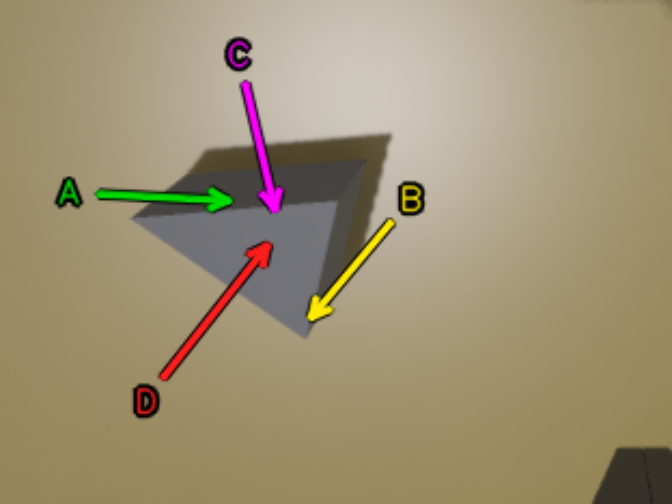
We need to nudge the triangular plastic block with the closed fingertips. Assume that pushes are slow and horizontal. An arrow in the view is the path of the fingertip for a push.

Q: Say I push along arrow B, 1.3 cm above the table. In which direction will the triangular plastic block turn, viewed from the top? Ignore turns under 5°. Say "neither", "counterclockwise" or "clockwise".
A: clockwise
